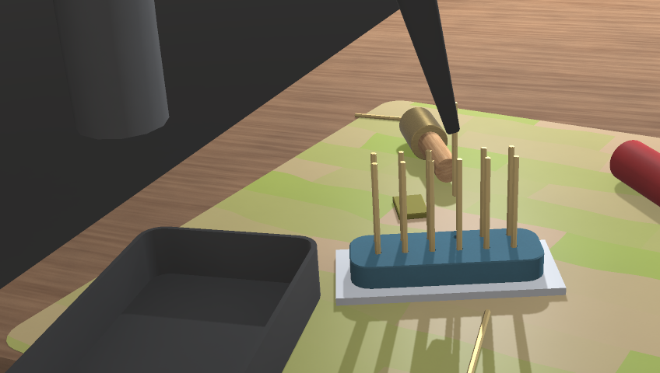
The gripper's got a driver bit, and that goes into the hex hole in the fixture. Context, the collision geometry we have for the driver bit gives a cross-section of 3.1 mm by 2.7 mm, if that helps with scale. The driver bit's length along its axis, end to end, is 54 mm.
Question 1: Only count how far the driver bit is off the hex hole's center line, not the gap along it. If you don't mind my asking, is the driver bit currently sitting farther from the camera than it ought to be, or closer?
farther
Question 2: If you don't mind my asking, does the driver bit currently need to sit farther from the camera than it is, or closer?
closer
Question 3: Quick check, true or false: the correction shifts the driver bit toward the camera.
True
